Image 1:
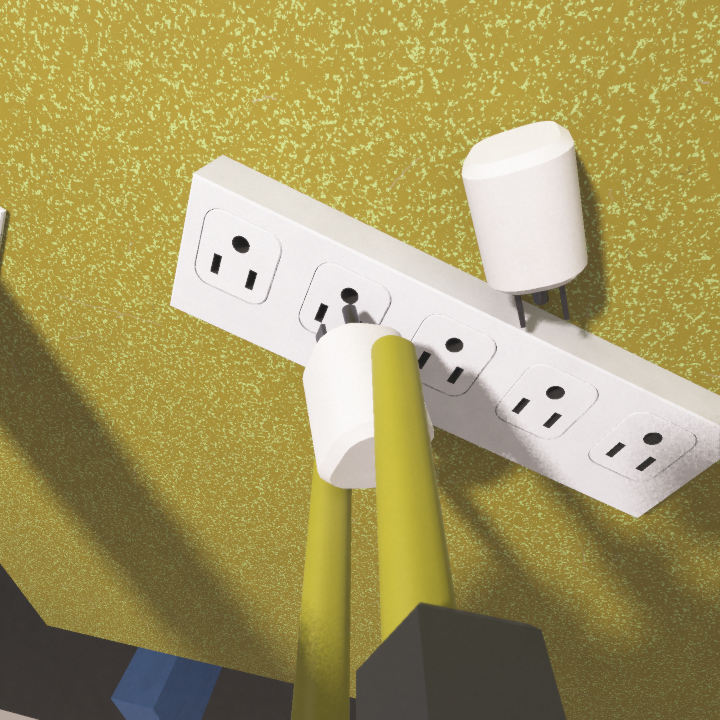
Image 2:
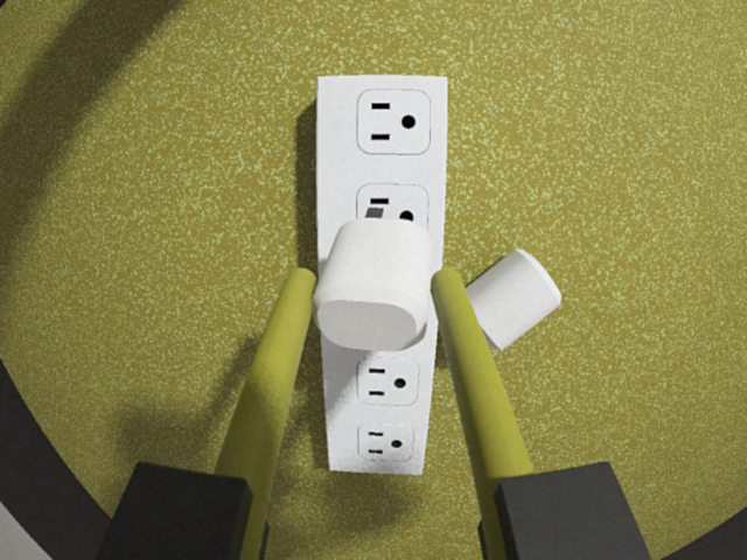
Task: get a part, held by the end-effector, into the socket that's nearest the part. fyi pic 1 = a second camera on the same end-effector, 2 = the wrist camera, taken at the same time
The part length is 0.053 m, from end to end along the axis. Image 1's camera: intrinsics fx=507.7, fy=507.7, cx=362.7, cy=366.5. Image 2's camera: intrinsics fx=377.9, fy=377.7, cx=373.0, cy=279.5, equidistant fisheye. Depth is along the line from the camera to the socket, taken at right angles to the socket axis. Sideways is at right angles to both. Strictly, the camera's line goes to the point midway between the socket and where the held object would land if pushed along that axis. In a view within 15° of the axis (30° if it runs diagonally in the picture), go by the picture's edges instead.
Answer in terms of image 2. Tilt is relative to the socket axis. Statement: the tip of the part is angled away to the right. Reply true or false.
true
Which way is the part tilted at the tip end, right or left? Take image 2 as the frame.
Right
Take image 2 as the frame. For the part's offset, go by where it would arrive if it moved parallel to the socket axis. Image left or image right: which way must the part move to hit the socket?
Image right
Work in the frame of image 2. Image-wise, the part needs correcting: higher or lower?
Higher
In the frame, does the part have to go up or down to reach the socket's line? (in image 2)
It has to go up in the frame.
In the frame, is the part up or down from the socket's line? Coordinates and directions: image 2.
It's down from the line in the frame.
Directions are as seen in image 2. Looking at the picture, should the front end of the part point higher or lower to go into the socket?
lower
